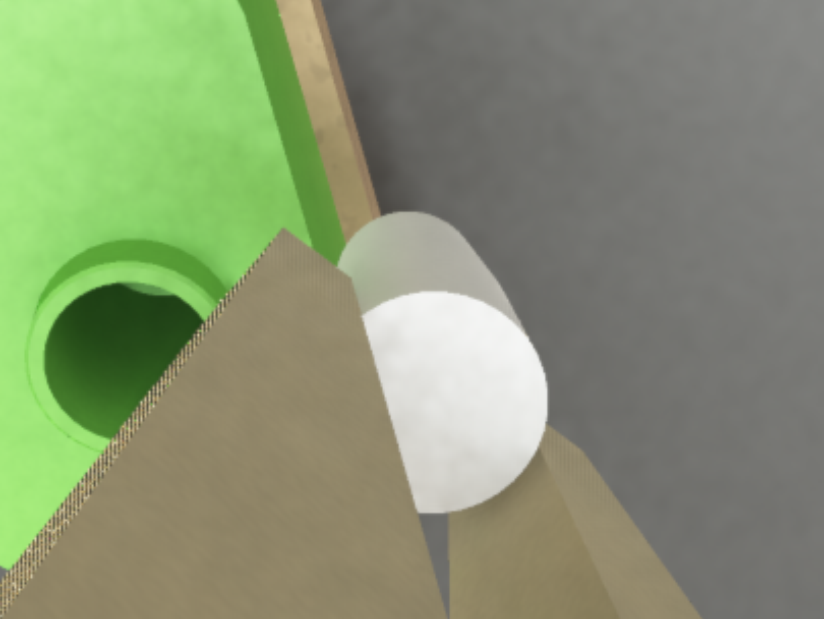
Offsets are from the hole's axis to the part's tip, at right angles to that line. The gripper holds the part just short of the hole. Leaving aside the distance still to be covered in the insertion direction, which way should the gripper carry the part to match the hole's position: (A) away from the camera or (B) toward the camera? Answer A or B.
A
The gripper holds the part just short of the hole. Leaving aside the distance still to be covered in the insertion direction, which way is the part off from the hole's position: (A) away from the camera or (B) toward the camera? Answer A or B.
B
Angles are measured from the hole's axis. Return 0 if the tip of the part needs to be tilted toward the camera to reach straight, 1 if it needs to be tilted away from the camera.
0
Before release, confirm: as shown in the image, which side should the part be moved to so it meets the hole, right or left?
Left
